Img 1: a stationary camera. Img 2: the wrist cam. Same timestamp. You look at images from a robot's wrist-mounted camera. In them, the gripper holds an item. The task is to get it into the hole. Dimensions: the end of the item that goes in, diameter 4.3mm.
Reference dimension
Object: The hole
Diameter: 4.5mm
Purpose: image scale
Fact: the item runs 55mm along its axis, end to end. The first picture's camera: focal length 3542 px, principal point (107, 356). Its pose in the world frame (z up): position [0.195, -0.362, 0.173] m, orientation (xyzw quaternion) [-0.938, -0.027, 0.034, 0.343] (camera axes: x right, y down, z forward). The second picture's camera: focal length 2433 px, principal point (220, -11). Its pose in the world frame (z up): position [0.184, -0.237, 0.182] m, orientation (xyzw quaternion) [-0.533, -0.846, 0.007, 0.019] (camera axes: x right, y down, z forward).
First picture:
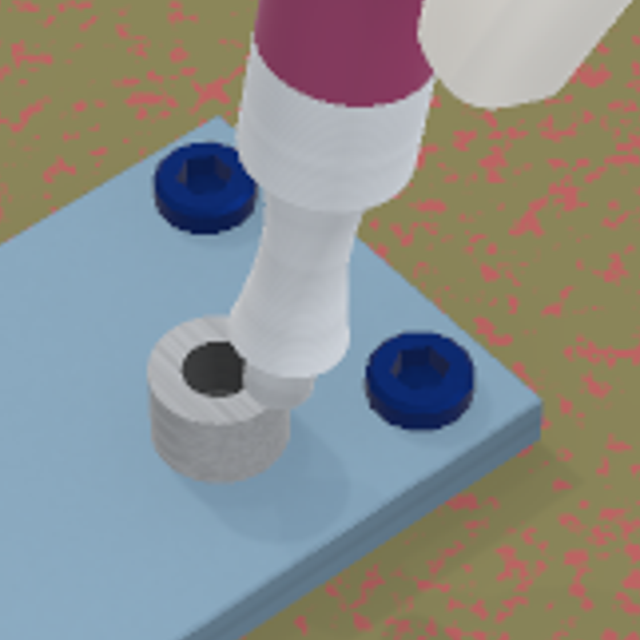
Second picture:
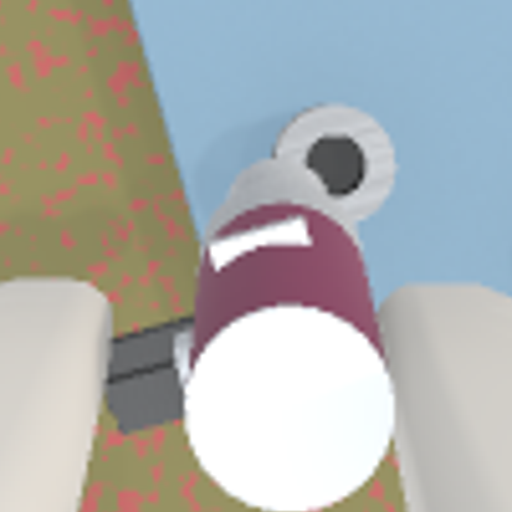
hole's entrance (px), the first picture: (218, 369)
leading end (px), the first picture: (278, 383)
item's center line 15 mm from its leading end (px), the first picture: (312, 213)
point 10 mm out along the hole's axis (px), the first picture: (215, 260)
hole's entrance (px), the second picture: (335, 165)
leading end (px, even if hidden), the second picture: (276, 197)
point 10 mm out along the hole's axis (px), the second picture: (345, 171)
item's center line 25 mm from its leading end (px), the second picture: (281, 273)
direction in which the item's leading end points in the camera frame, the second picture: [0.01, -0.10, 0.99]
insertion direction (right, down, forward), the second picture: [-0.02, 0.03, 1.00]
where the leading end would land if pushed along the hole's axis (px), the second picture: (275, 195)
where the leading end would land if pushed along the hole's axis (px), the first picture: (278, 408)

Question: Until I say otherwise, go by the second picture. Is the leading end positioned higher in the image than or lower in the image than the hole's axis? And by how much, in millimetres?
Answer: 2.1 mm lower

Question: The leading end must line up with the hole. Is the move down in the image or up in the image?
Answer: up

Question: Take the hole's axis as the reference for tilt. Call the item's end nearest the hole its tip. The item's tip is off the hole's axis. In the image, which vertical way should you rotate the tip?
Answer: Down

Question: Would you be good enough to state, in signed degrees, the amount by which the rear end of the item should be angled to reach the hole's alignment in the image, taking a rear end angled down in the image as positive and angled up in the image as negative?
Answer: -8°

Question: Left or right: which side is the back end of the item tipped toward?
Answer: Left

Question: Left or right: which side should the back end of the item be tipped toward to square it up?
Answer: Right
